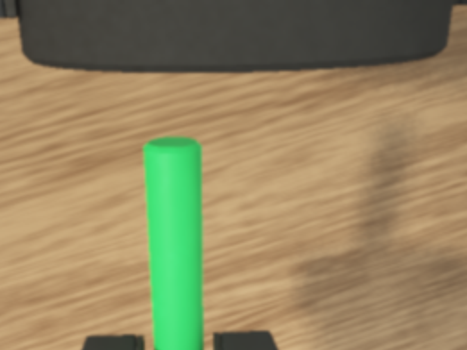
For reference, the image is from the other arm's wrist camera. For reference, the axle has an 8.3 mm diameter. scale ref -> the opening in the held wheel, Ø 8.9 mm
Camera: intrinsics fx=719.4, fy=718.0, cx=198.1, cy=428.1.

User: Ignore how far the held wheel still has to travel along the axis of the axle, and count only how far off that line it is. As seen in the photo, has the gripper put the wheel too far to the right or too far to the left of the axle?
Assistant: It has put it too far to the right.
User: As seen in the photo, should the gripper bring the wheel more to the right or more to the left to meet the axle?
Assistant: It should bring it more to the left.
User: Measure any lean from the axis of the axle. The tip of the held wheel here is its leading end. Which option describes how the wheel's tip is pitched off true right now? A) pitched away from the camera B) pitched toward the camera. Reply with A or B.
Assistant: B
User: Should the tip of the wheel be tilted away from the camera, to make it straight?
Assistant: Yes
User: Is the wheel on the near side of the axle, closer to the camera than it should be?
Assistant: Yes
